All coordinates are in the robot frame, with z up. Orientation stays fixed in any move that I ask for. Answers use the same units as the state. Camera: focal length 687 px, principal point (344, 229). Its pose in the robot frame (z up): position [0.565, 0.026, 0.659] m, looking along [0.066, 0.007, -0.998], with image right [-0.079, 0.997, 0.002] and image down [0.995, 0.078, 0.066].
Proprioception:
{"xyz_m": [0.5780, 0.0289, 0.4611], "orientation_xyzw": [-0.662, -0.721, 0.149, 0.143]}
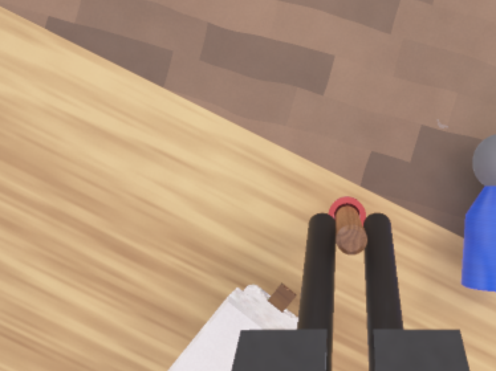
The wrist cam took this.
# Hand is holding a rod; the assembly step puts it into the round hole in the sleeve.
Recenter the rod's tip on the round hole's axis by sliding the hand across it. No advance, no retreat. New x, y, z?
[0.5780, 0.0289, 0.4611]
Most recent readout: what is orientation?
[-0.662, -0.721, 0.149, 0.143]
